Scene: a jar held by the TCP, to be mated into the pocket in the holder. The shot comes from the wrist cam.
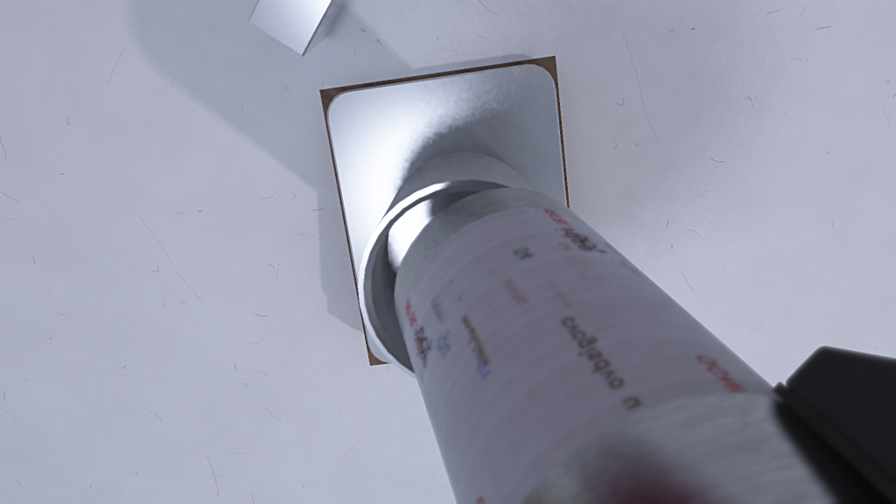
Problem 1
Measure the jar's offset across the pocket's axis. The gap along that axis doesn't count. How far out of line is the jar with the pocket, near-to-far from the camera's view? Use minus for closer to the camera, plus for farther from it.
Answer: -5.7 mm
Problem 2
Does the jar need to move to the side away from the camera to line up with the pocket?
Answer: Yes
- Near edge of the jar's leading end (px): (488, 194)
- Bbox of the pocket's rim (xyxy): [370, 192, 568, 381]
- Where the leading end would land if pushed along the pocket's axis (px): (492, 268)
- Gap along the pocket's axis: 15.3 mm
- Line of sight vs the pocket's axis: 18 deg
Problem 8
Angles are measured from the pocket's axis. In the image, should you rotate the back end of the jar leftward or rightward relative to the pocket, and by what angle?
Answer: Leftward, 12°
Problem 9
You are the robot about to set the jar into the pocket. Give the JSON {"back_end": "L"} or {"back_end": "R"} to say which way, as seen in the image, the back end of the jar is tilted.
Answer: {"back_end": "R"}
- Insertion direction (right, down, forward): [0.01, -0.24, 0.97]
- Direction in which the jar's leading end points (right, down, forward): [-0.24, -0.42, 0.88]
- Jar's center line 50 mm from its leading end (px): (574, 403)
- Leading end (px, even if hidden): (495, 283)
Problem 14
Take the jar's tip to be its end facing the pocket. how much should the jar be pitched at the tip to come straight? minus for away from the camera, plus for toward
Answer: -14°
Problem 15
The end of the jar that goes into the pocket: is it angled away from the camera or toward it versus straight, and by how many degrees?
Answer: Toward the camera, 14°
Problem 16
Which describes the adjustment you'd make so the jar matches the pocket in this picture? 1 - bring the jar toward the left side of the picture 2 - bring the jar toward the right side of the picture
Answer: 1
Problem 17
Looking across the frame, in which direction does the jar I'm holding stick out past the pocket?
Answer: To the right.
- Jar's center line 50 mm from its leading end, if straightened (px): (513, 362)
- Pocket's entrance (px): (469, 290)
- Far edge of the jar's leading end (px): (501, 360)
